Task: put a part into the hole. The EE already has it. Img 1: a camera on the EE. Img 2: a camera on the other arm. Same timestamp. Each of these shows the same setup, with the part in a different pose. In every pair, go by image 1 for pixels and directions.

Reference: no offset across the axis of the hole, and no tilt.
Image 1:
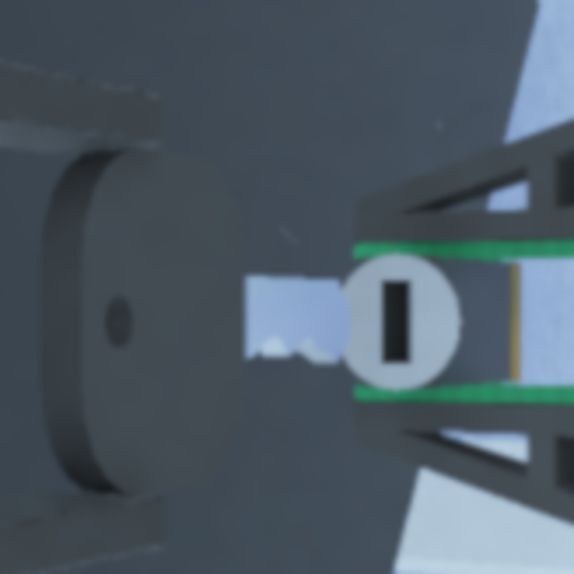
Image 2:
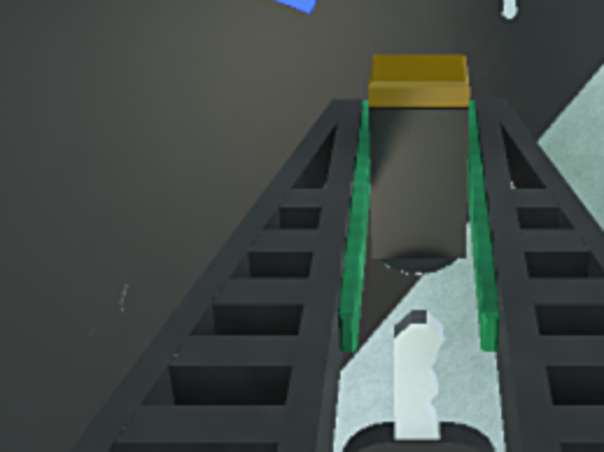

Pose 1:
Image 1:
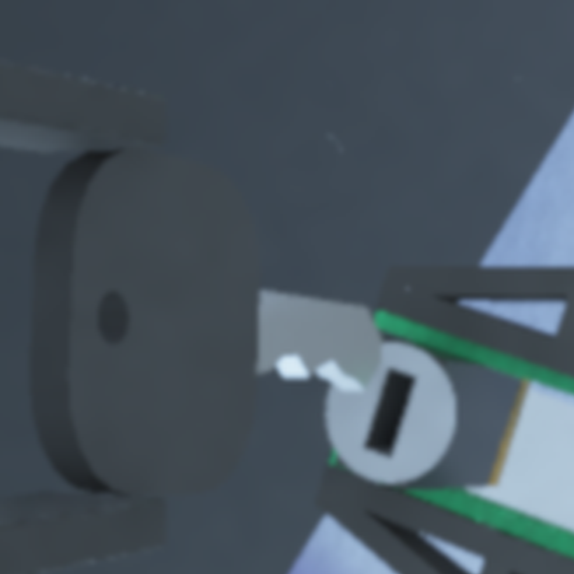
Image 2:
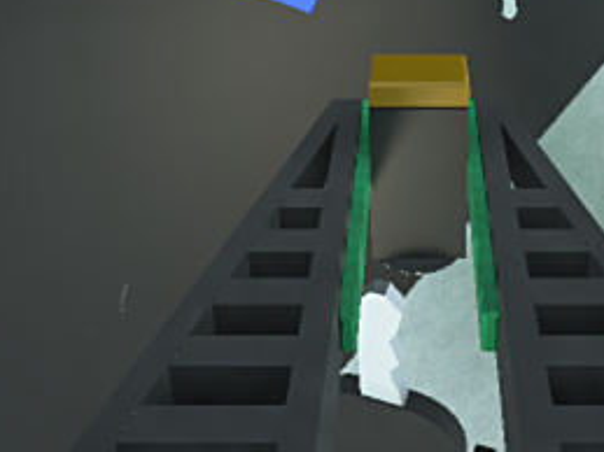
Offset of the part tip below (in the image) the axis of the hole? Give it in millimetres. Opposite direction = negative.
-5.7

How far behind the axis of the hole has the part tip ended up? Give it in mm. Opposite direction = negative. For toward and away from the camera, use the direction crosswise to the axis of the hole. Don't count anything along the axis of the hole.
-1.1

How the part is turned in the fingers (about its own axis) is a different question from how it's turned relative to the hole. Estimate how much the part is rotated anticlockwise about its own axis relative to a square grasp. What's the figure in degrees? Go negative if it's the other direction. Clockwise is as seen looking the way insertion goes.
0
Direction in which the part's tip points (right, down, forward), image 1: [0.46, 0.07, 0.88]

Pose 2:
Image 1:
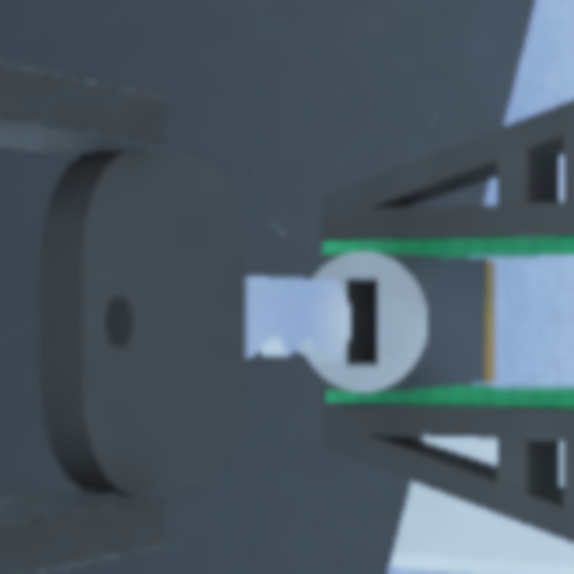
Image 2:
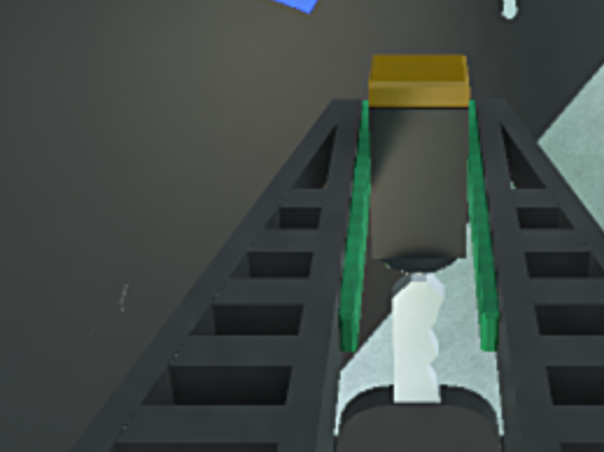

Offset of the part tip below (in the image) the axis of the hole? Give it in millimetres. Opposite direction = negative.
0.0

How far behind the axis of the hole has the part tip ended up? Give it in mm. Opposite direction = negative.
-0.3

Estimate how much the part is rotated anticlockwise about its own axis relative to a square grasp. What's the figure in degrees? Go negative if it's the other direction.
0
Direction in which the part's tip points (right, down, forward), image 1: [0.39, 0.00, 0.92]
